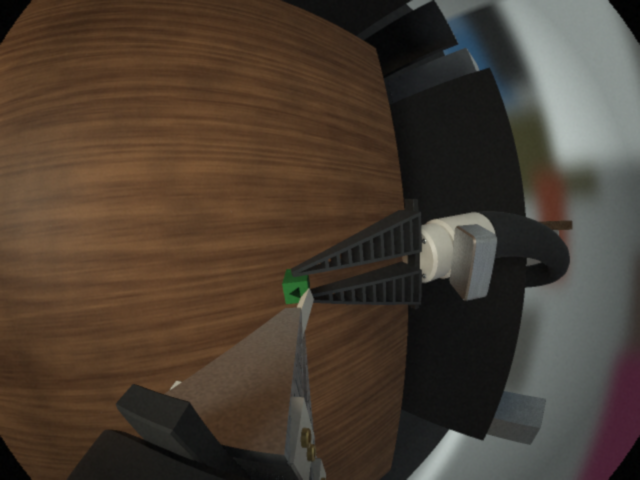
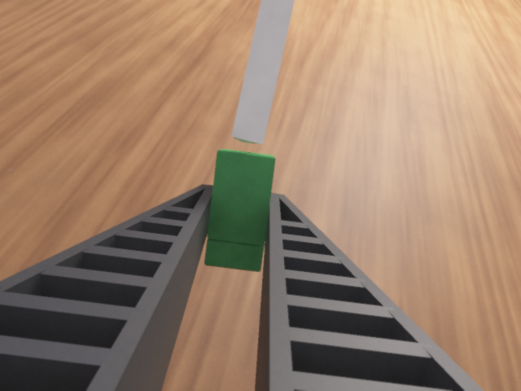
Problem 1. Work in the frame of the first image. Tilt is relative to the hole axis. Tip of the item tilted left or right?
Right

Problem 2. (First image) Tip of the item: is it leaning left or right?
Right.

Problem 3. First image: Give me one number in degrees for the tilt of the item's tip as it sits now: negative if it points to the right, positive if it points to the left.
-7°

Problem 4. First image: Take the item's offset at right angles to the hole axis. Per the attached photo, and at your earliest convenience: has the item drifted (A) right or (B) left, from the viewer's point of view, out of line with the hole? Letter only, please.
A

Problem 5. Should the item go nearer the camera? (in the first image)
No

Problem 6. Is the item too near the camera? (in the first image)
Yes

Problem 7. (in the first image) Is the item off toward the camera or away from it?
toward

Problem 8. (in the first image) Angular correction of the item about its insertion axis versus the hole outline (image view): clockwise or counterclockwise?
clockwise

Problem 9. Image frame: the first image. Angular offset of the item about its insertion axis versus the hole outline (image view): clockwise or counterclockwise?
counterclockwise

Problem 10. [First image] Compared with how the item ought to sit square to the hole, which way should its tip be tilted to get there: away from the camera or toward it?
Toward it

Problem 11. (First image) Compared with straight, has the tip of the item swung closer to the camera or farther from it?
farther

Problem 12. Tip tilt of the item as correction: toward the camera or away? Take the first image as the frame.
As correction, the tip should be tilted 4° toward the camera.
